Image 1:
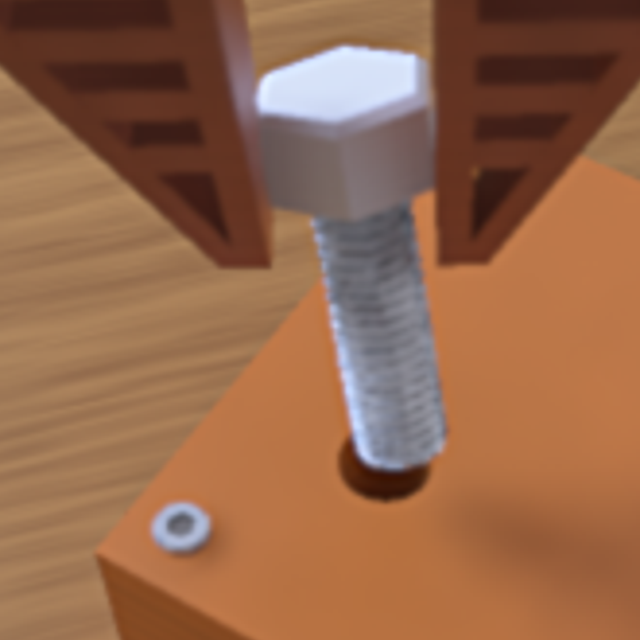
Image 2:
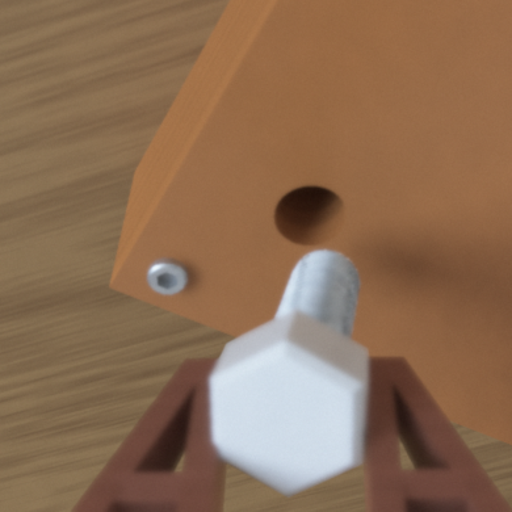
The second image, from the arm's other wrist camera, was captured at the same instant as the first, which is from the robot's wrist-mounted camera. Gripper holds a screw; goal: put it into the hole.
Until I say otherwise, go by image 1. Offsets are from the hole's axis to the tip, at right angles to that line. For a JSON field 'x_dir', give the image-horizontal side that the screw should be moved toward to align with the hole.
left
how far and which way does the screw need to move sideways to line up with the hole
1 mm left
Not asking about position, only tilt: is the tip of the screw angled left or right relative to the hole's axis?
right
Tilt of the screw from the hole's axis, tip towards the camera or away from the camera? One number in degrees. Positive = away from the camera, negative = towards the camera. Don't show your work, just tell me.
-17
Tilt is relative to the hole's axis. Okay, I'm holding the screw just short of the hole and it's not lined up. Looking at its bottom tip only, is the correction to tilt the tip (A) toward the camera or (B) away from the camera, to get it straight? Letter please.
B
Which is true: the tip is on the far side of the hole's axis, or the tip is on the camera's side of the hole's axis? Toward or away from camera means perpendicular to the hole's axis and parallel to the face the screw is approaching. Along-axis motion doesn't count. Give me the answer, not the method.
camera's side
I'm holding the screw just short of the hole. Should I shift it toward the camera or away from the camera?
I should shift it away from the camera.
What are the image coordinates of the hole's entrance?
[385, 461]
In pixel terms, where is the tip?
[402, 442]
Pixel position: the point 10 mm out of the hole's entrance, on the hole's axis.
[386, 395]
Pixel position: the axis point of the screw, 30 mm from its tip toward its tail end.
[346, 117]
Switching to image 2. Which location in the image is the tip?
[326, 280]
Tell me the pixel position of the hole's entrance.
[310, 216]
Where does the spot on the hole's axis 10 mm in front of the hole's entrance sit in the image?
[314, 266]
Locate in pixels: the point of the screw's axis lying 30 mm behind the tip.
[290, 409]
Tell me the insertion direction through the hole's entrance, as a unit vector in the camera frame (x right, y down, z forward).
[-0.06, -0.55, 0.83]
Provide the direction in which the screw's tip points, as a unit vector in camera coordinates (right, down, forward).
[0.10, -0.27, 0.96]
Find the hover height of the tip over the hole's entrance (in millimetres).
8 mm
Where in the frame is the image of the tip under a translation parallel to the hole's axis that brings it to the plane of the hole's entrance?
[322, 239]
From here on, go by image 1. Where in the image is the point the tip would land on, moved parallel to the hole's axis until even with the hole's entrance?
[400, 494]
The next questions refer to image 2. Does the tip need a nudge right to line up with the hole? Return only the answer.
no
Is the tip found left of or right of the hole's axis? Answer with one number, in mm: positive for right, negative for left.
1
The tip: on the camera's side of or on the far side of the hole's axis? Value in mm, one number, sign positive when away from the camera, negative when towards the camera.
4
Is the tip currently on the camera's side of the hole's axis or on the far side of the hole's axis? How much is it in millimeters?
far side, 4 mm
